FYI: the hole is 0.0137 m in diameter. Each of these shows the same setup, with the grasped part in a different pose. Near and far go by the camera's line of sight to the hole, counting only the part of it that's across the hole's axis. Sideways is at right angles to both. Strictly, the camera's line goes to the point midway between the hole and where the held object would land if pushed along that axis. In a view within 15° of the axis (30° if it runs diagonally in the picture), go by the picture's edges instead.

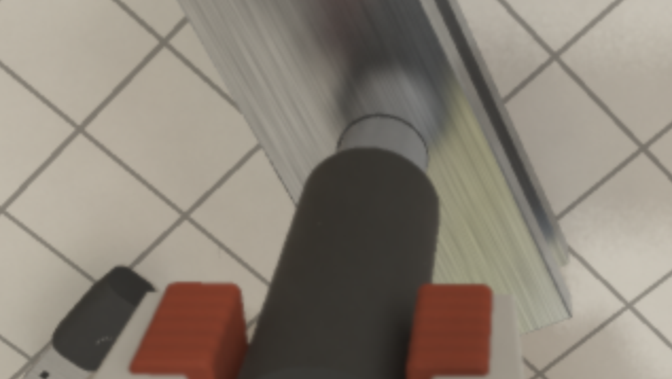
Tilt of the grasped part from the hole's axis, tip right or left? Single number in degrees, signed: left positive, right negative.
0

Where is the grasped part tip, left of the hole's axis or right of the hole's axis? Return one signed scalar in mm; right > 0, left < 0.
+0.1

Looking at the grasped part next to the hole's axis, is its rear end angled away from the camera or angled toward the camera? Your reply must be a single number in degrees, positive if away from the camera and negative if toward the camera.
0
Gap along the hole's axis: 0.2 mm

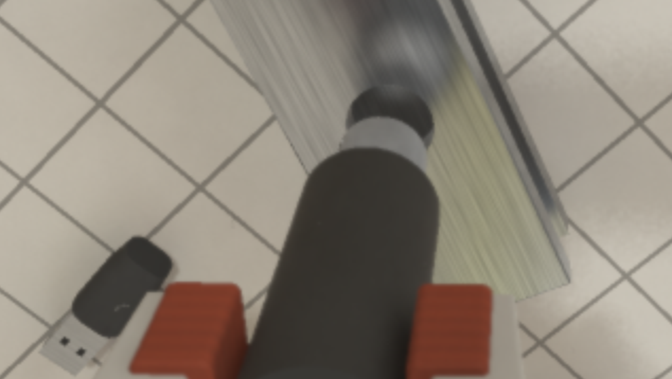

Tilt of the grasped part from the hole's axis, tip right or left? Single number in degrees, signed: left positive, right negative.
0

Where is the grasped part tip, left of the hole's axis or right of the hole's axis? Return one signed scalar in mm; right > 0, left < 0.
0.0

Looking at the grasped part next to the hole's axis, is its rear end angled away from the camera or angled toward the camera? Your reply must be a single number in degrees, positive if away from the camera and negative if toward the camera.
0
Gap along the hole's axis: 11.0 mm

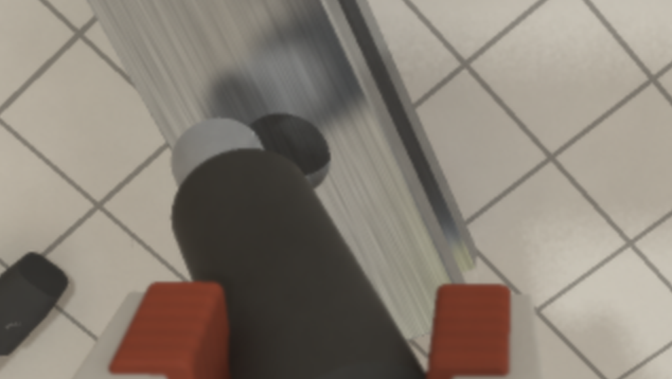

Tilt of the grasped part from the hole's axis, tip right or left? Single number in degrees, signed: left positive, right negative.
+21

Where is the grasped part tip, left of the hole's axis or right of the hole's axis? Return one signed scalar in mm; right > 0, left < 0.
-8.6
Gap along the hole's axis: 8.2 mm

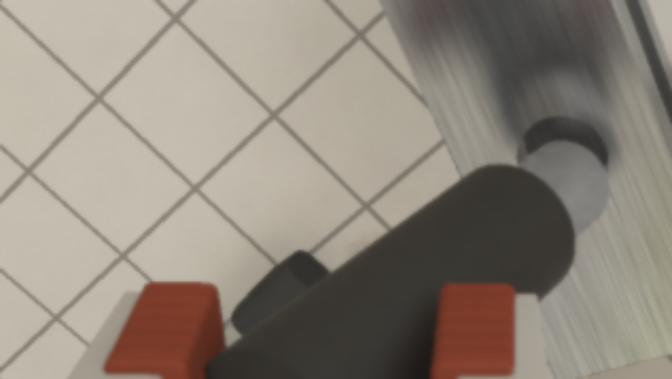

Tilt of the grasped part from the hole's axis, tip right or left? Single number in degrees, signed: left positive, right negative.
-19

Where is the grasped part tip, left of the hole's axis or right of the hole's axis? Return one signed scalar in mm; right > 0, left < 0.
+2.0
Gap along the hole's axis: 4.9 mm

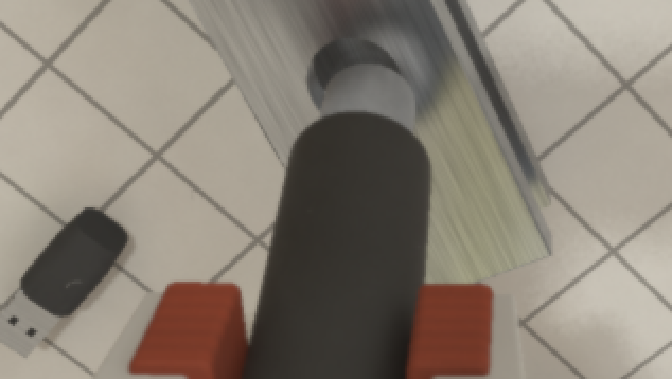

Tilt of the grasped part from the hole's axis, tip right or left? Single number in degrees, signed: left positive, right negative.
+4

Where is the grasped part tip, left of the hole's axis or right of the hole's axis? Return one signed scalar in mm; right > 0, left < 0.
+2.8

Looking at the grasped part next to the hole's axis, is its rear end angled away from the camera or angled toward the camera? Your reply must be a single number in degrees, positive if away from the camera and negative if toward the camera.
+9
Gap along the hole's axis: 1.2 mm

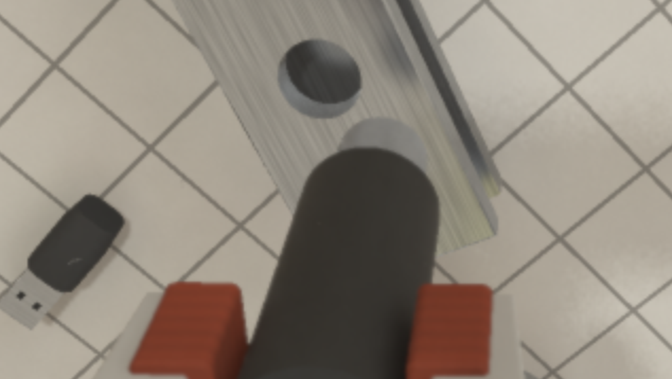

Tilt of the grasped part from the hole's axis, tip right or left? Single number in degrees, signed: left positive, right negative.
+2

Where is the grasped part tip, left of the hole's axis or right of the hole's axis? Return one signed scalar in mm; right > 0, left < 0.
+13.1

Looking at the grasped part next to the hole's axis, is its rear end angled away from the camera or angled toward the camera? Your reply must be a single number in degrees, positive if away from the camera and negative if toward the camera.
+1
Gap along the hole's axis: 24.8 mm

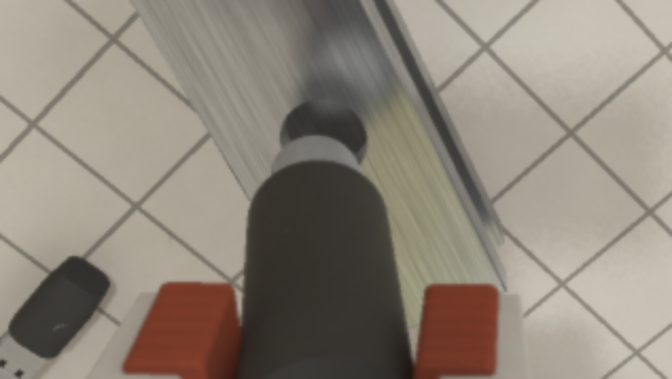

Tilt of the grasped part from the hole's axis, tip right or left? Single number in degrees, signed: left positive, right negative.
+6

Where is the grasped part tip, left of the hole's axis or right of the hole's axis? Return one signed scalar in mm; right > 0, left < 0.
0.0

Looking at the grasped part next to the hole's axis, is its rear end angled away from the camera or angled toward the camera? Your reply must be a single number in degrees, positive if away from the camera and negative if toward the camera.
-4
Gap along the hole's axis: 13.5 mm

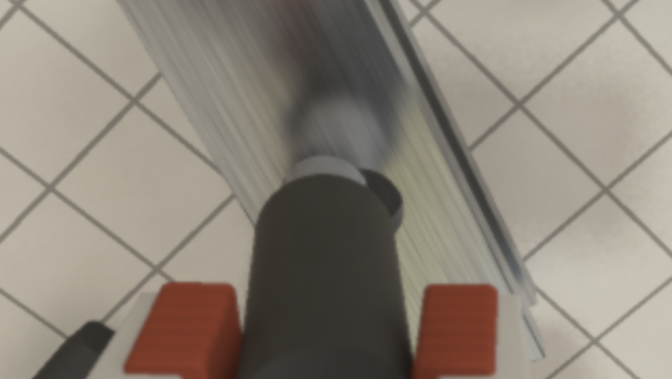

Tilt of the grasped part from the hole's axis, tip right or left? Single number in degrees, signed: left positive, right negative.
+3

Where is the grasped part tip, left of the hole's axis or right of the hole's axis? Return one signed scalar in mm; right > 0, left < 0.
-5.3

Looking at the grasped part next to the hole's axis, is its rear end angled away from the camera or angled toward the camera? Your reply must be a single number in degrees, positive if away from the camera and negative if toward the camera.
-7
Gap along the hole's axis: 1.4 mm
